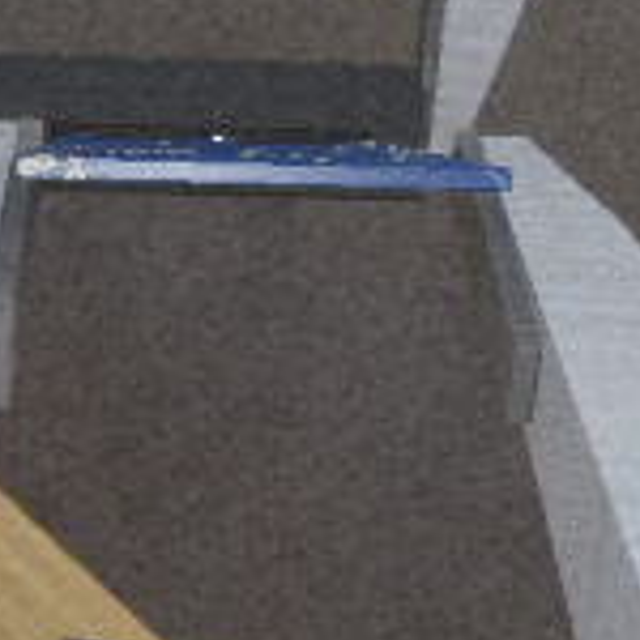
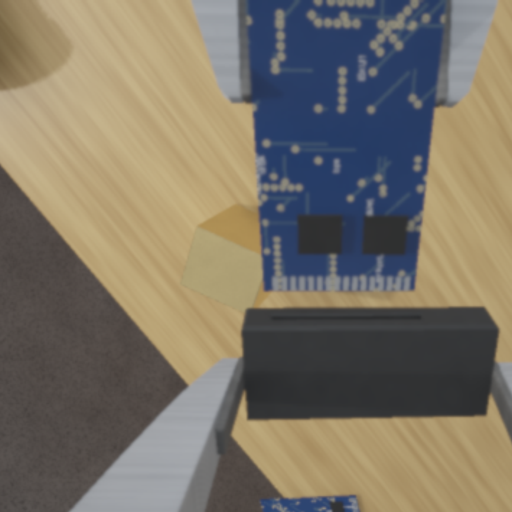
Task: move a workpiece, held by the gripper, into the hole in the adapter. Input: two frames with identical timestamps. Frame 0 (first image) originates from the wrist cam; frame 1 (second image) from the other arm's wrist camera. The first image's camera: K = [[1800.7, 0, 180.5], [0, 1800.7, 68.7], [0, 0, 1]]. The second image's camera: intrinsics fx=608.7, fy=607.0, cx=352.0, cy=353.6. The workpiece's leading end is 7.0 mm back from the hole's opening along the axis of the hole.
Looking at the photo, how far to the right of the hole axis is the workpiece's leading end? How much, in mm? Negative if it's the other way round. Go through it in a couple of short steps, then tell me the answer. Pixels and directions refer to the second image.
Leading end at [339, 290], hole at [347, 316]
Gap along the axis ≈ 7.0 mm
Pushed straight in, it lands at [339, 317]
Its miss has a component of 8.0 px to the left
Scale that way ≈ 4.22 px/mm
Offset = 8.0 / 4.22 = 1.9 mm
Final answer: -1.9

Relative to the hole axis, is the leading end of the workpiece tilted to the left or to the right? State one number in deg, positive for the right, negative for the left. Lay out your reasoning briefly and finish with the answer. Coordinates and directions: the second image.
Leading end at [339, 290]
50 mm back along its center line: [345, 53]
If it were straight, that would be at [343, 48]
The difference has a component of 2.5 px to the right
At about 5.34 px/mm, that's 2.5 / 5.34 = 0.5 mm
Its tail end leans asin(0.5 / 50) = 1° that way, so its leading end points to the left
Final answer: -1

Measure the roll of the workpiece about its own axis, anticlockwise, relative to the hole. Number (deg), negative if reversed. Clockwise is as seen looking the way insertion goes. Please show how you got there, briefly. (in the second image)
Across its leading end, its midline runs from [263, 290] to [414, 289]
Matched to the hole, that would run from [263, 290] to [414, 289]
So it's rolled about 0°
Final answer: 0

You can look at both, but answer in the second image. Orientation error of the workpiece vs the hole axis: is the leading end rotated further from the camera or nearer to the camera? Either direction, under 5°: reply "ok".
Further

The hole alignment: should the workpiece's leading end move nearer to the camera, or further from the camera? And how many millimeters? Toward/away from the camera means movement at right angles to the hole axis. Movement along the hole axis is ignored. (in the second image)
Further, 0.9 mm
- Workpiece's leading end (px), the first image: [229, 146]
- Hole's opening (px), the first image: [209, 141]
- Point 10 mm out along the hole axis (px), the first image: [211, 158]
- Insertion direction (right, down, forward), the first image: [0.00, -0.14, 0.99]
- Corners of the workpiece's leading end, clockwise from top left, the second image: [263, 288], [413, 288], [414, 291], [263, 292]
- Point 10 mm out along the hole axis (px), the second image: [348, 276]
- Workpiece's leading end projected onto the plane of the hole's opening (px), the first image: [227, 135]

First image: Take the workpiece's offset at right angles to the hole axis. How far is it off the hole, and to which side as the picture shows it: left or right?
2.0 mm to the right
